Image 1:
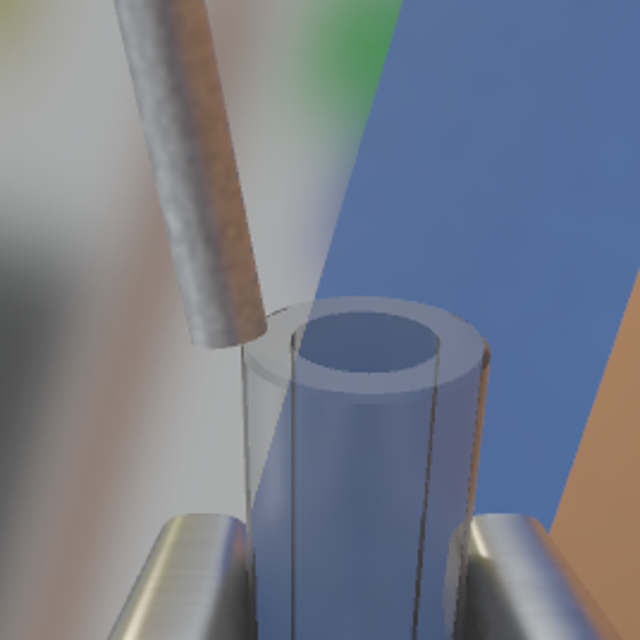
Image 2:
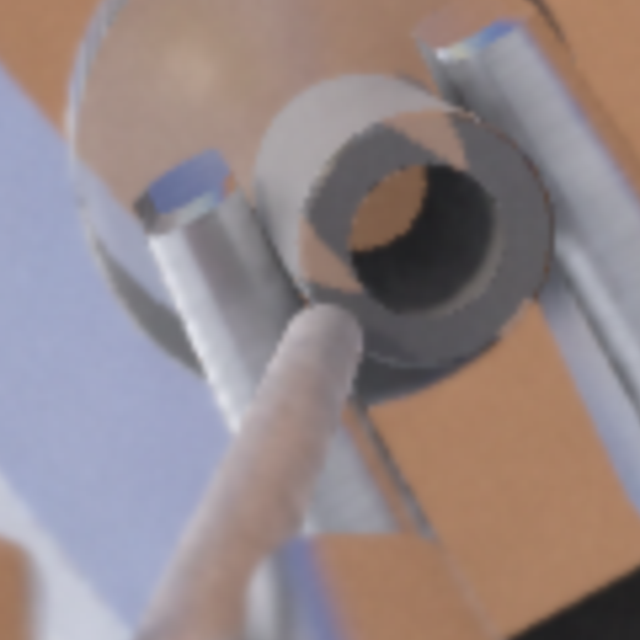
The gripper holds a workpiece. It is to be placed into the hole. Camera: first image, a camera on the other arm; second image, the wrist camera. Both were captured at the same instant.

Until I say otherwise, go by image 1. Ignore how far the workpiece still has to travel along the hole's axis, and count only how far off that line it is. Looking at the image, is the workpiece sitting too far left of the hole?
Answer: Yes
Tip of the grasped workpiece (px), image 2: (324, 342)
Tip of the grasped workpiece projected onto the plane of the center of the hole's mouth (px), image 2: (321, 339)
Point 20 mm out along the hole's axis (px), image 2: (487, 294)
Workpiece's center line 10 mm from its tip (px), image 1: (193, 160)
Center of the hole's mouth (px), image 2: (427, 241)
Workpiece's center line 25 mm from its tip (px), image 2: (285, 434)
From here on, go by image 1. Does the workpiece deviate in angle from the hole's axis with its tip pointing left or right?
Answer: Right
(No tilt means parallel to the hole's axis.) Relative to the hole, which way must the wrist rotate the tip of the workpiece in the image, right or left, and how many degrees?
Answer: Left, 10 degrees
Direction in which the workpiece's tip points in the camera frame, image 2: [0.19, -0.30, 0.93]
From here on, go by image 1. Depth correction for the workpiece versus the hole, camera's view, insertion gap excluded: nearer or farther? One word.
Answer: farther
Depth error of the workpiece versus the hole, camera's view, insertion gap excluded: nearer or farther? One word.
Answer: nearer
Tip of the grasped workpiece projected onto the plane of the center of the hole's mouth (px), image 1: (230, 353)
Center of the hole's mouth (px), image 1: (365, 340)
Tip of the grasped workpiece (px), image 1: (229, 334)
